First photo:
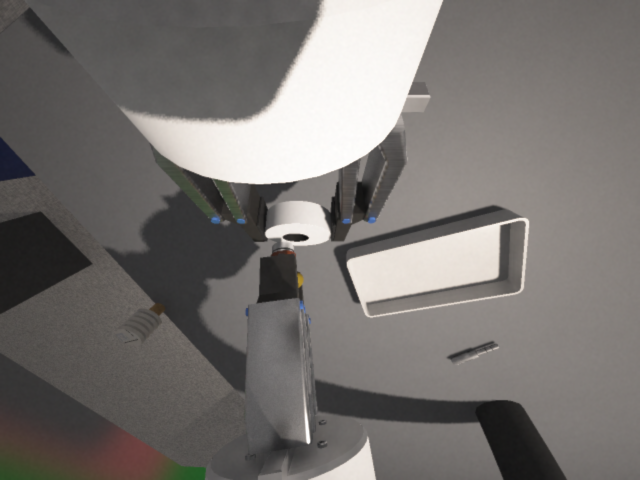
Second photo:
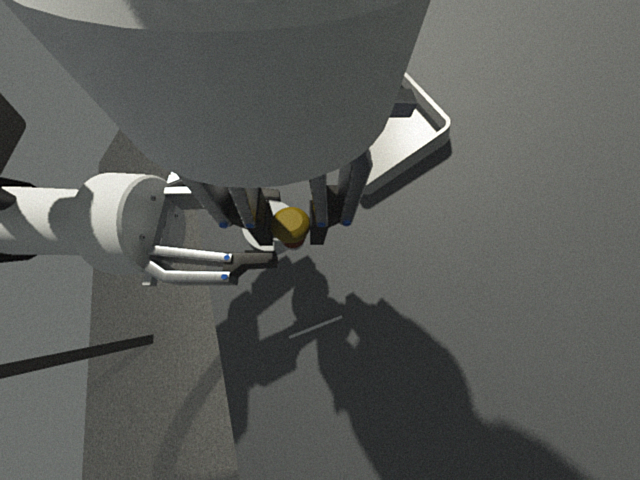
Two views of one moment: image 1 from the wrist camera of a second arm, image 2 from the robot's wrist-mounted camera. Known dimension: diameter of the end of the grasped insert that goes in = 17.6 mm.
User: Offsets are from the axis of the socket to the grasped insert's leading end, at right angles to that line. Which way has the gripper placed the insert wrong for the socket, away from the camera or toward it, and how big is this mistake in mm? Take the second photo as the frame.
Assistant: Toward the camera, 11 mm.
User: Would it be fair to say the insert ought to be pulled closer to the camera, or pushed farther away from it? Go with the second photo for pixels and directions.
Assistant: pushed
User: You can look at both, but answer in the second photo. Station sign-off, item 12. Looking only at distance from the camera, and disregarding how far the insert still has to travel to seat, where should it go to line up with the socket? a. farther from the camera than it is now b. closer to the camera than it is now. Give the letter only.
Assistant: a
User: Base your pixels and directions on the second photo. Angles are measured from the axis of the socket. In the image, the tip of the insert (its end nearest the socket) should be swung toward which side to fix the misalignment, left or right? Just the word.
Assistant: left
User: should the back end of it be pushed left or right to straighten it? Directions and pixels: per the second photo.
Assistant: right
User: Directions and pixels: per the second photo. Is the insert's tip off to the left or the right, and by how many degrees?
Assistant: The right, 10.7°
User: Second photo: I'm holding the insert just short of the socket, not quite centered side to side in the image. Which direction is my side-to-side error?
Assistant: Rightward.
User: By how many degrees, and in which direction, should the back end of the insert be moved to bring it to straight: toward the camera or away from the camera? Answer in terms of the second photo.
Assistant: 6.1°, toward the camera
